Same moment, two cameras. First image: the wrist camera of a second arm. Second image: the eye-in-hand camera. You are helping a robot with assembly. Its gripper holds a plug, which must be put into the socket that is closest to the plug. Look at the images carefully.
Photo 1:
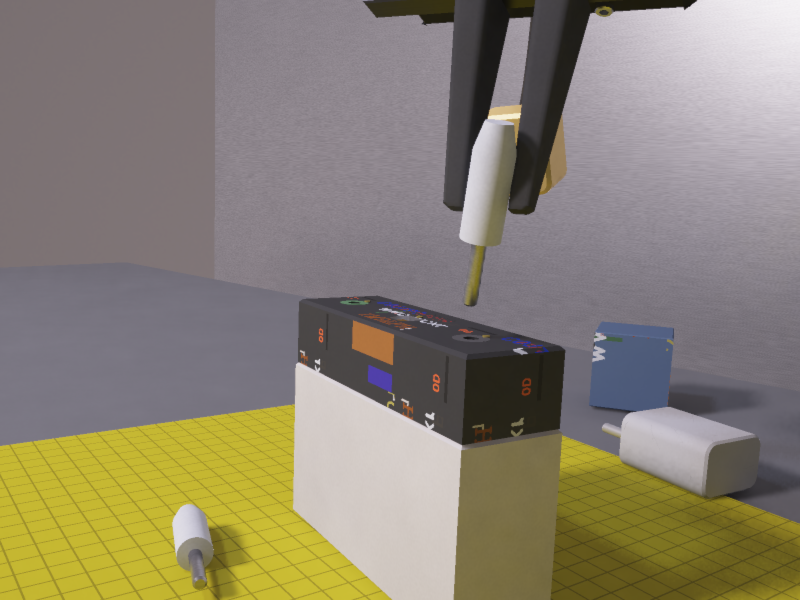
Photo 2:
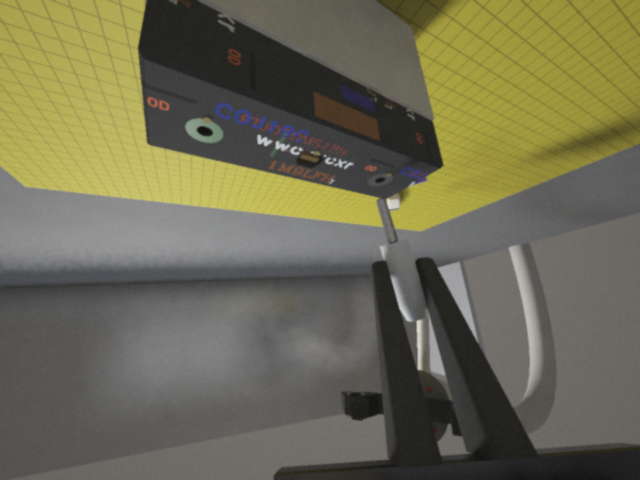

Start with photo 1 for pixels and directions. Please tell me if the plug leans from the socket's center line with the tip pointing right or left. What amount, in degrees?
6 deg left
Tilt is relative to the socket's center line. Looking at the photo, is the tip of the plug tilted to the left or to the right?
To the left.
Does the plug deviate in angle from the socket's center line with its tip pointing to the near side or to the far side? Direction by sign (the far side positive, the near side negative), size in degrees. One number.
14
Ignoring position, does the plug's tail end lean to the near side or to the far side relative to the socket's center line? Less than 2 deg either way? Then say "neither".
Near side
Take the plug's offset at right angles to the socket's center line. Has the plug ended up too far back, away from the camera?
Yes
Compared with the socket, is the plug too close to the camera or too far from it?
Too far
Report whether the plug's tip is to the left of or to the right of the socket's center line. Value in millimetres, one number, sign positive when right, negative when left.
-0.9
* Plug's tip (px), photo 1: (469, 304)
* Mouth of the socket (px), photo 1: (471, 338)
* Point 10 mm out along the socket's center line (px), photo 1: (473, 300)
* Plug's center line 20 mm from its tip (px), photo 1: (481, 231)
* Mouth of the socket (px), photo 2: (380, 180)
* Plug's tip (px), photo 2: (380, 198)
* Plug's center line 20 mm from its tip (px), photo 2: (395, 247)
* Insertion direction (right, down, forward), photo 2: [-0.07, -0.96, 0.28]
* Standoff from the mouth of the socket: 8.7 mm
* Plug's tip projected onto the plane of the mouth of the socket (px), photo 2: (377, 179)
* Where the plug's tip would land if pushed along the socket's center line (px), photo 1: (467, 337)
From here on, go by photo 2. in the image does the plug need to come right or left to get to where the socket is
right
